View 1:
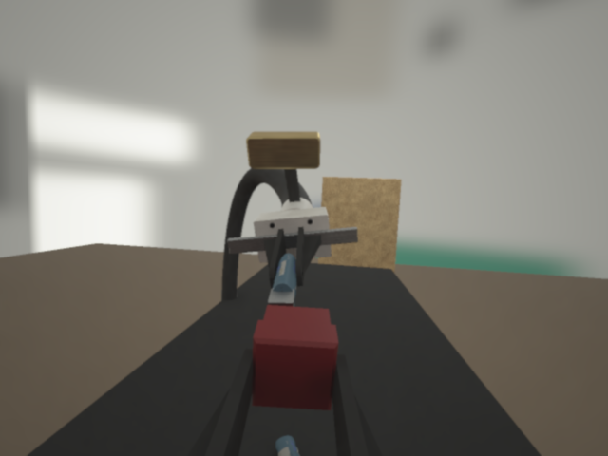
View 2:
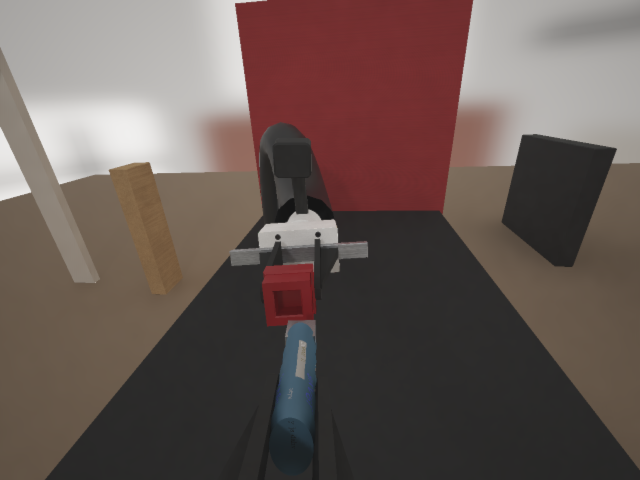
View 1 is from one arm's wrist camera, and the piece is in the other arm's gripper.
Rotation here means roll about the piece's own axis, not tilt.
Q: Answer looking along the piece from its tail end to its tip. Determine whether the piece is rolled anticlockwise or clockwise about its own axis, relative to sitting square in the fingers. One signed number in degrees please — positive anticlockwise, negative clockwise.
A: 7

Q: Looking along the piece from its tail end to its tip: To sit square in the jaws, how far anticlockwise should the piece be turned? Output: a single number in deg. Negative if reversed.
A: -7

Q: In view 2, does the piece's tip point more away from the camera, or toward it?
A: away

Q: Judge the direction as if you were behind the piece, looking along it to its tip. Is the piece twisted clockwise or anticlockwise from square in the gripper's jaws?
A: anticlockwise

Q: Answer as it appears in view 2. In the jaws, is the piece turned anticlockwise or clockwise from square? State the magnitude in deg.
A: anticlockwise, 7°
